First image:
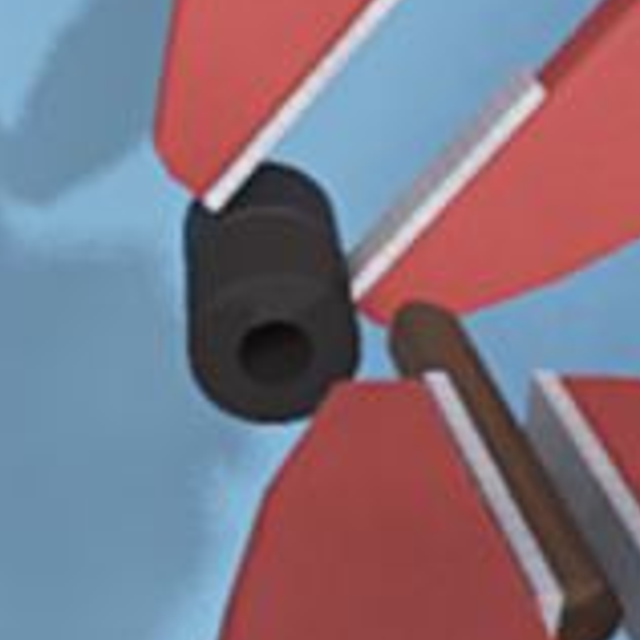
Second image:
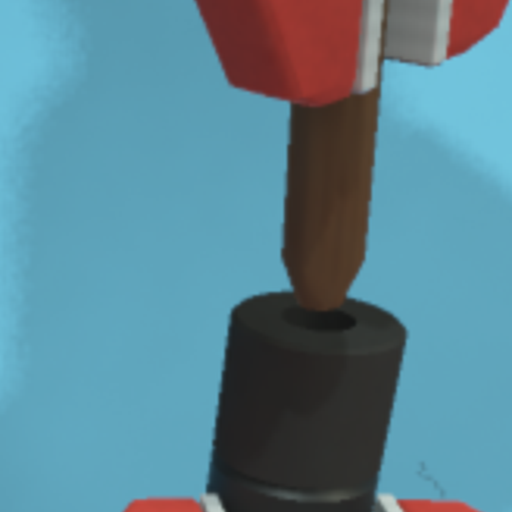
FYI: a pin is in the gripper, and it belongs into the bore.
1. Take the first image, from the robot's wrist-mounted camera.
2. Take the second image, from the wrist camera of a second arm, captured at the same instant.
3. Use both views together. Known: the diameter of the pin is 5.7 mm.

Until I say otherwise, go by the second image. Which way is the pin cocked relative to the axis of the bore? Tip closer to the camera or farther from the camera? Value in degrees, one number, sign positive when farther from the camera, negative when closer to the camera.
+5
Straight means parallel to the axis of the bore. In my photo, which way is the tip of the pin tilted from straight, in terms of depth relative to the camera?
Away from the camera
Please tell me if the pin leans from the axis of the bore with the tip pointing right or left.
right
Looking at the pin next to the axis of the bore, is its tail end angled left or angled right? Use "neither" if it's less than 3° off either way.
left
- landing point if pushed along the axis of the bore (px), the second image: [308, 369]
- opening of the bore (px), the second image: [318, 318]
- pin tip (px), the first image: [413, 317]
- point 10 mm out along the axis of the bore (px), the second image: [338, 195]
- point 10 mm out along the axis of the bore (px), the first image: [283, 418]
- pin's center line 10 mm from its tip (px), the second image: [329, 166]
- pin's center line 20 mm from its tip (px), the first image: [490, 463]
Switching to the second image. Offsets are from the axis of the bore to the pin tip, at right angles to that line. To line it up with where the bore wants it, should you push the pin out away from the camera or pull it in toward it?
Push out
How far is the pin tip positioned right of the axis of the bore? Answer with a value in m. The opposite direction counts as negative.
-0.0001
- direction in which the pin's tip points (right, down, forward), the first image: [-0.03, -0.48, 0.88]
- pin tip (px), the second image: [319, 301]
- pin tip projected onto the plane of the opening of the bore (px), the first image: [405, 285]
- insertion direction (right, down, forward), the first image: [0.09, -0.46, 0.88]
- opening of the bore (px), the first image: [275, 353]
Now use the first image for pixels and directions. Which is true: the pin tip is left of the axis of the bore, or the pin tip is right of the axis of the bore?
right
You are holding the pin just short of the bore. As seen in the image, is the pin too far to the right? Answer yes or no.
Yes
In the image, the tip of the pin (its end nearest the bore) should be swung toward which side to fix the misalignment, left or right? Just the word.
right
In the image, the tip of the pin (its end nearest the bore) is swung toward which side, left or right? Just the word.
left
